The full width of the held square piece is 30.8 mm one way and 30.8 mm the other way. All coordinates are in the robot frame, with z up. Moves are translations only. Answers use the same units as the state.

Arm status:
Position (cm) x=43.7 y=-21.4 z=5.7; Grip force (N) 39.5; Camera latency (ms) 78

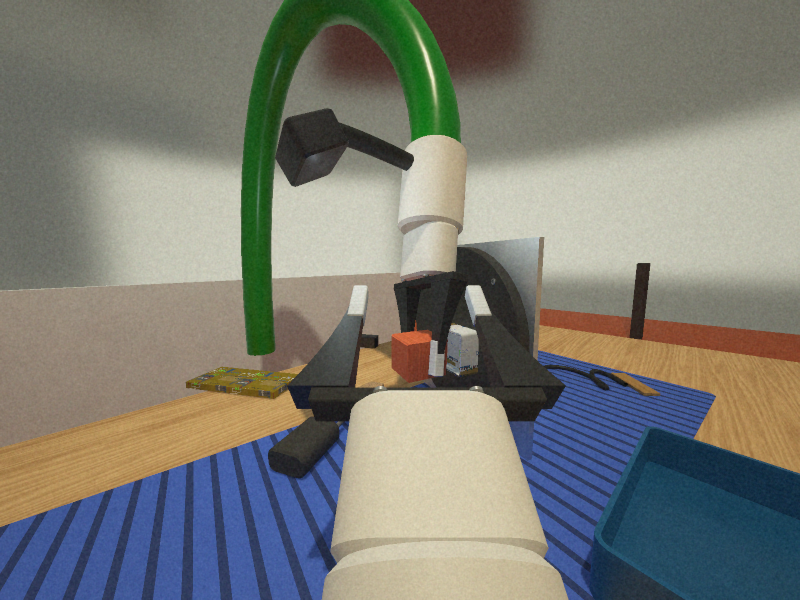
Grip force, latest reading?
39.5 N
